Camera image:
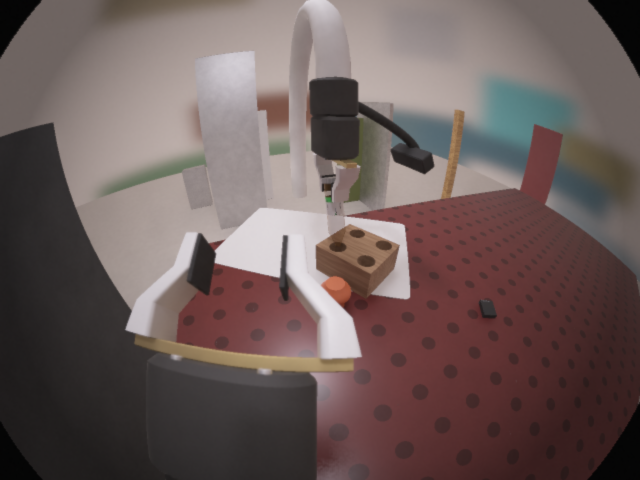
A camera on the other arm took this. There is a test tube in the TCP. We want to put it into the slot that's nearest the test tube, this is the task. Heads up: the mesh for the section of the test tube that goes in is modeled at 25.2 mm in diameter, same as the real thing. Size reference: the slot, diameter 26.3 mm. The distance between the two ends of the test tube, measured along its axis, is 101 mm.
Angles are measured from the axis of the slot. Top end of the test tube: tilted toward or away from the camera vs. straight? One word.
away

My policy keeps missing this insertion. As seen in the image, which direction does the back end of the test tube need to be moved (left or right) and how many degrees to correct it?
Right, 6 degrees

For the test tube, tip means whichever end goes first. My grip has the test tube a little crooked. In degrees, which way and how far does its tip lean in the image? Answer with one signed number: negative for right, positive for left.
-6°

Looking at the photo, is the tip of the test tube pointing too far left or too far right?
It's pointing too far right.
